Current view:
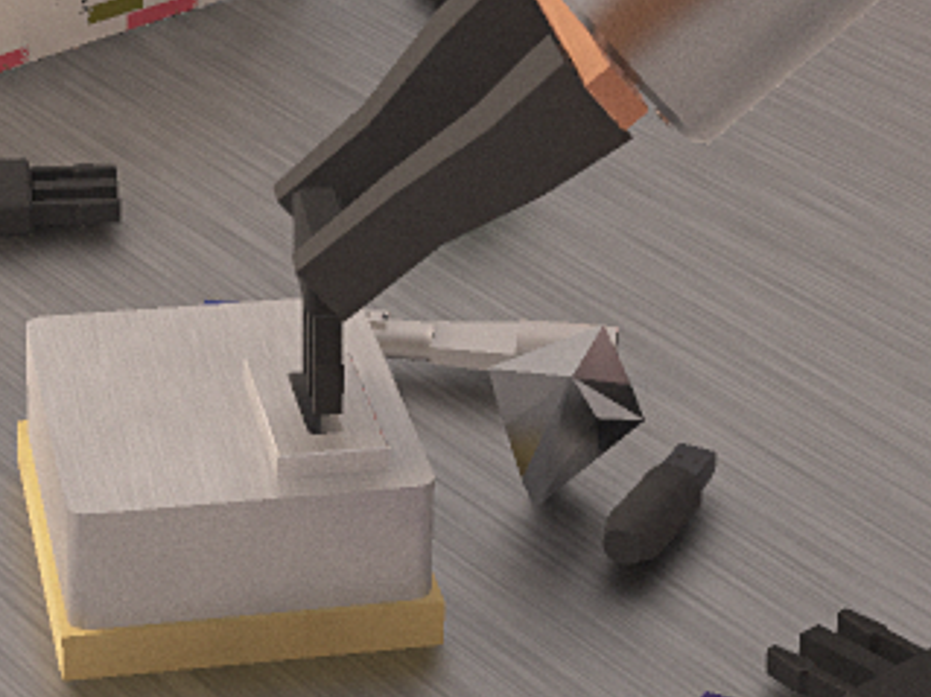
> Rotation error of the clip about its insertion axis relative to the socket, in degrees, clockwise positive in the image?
+4

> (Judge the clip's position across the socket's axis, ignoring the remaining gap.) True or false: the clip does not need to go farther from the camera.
True

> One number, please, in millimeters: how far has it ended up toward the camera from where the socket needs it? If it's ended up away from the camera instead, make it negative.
-2.3 mm

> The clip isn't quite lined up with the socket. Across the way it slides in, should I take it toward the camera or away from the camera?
toward

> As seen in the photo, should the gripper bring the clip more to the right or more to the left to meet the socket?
It should bring it more to the left.

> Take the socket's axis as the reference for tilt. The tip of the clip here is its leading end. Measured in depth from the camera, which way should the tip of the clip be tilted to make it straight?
Away from the camera

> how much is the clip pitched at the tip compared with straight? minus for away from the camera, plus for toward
+4°

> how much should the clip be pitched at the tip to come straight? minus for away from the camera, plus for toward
-4°
